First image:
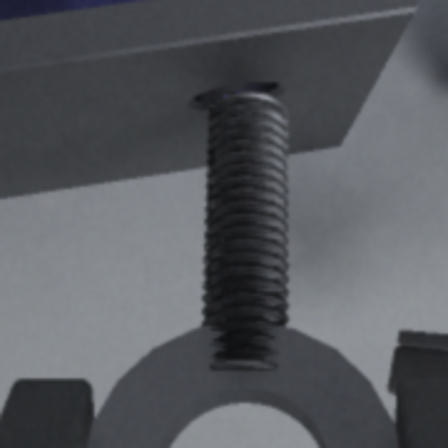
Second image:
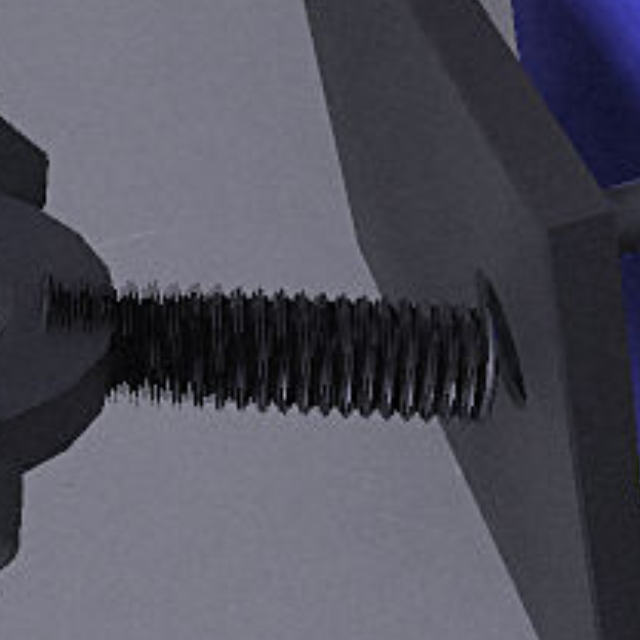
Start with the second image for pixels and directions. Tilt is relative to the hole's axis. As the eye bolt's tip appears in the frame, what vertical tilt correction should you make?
Tip tilted up

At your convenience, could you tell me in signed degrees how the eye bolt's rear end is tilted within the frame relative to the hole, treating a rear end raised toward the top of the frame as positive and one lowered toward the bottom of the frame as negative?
+20°

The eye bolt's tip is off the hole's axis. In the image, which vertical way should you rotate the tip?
Up

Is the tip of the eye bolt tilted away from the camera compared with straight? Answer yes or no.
yes

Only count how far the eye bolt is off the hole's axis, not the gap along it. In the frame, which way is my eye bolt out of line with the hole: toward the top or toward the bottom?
bottom
